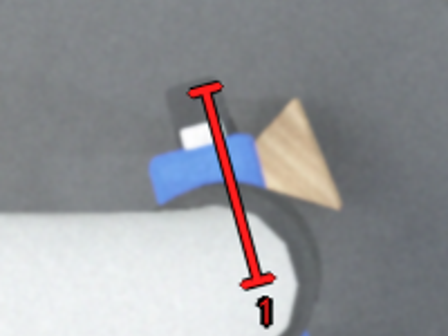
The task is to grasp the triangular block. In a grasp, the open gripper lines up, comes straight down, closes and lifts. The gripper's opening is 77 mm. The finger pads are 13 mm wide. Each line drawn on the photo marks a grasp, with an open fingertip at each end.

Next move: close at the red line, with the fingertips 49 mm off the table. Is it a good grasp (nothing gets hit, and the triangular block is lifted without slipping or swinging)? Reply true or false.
false
